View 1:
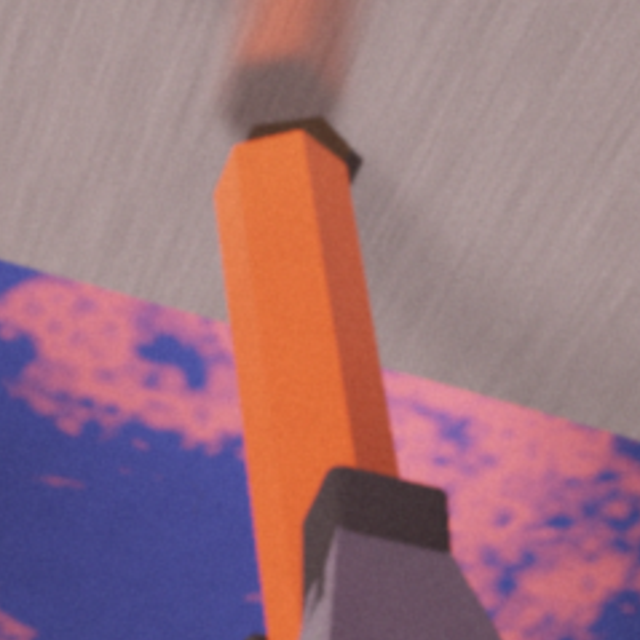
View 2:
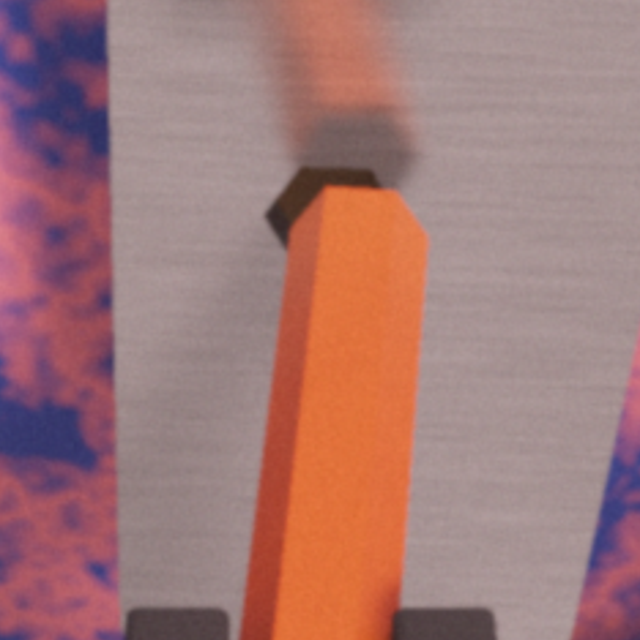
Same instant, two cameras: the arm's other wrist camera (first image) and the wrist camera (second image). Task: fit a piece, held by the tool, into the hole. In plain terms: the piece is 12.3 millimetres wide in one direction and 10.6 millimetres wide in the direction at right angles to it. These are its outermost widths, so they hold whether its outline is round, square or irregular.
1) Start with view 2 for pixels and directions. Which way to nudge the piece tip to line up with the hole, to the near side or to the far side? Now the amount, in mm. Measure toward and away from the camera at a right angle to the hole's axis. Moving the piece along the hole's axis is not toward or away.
far side, 2.3 mm
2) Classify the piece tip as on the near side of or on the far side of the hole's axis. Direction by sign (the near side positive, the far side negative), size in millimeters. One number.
2.3
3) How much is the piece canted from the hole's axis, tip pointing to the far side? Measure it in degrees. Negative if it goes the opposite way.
-8
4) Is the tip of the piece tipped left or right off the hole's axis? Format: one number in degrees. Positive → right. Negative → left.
6
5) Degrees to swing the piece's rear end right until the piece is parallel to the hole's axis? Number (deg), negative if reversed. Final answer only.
6
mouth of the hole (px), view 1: (296, 169)
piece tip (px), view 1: (279, 179)
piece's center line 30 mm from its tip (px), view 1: (318, 438)
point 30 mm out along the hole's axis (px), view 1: (297, 386)
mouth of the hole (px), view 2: (332, 217)
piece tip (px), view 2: (359, 232)
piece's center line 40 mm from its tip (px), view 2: (322, 598)
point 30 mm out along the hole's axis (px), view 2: (339, 438)
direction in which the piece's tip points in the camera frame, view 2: [0.10, -0.83, 0.55]
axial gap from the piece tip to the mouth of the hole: 5.5 mm
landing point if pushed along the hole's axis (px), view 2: (357, 195)
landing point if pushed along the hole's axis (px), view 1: (279, 143)
